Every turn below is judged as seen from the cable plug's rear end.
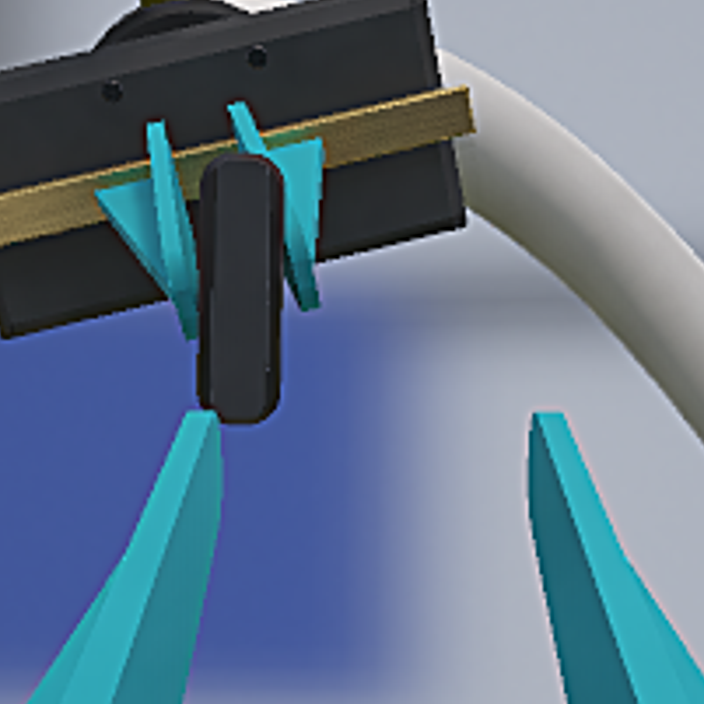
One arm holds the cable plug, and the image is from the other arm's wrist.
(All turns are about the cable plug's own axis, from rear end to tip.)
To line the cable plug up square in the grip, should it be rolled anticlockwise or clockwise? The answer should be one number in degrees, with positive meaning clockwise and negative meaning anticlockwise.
15.6
